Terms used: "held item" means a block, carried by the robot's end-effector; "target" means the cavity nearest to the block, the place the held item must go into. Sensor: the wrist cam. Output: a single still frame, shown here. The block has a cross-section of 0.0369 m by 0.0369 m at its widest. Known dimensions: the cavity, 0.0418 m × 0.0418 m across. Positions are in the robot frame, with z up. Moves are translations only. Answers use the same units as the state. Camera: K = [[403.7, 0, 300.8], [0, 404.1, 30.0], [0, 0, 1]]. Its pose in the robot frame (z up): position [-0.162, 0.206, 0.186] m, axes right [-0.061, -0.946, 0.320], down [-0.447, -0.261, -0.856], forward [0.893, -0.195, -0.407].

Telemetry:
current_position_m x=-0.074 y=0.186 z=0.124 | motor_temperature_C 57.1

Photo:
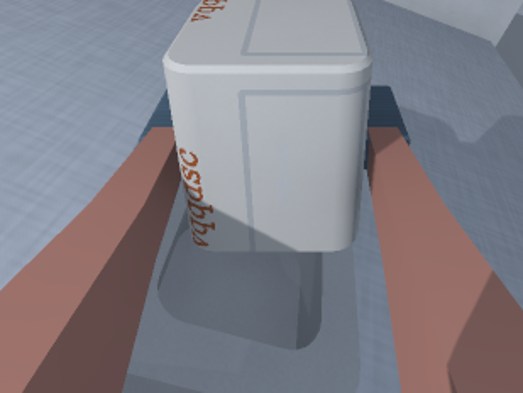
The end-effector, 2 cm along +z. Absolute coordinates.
x=-0.074 y=0.186 z=0.144

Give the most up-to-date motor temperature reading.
57.1 C

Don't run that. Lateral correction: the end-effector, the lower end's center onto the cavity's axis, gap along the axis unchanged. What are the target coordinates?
x=-0.074 y=0.186 z=0.124
